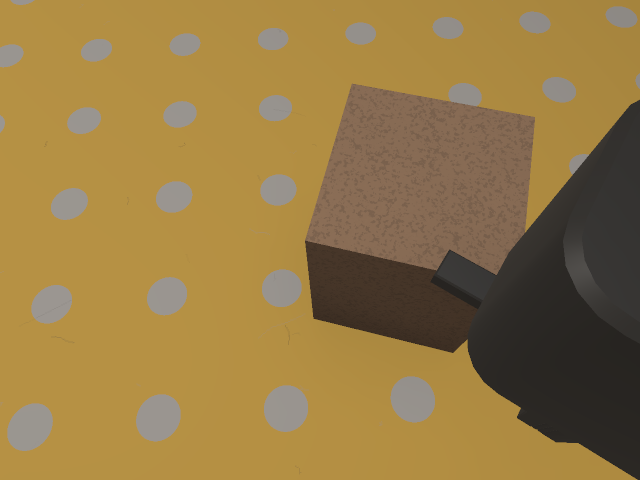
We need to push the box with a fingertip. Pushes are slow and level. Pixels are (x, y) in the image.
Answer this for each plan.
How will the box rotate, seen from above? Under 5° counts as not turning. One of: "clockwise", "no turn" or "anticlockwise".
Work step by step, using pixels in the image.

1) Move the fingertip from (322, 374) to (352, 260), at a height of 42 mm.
Center of mass: (407, 232)
Looking along the push, its line passes 18 mm left of the center of mass.
Pushing on the left turns it clockwise.
Answer: clockwise
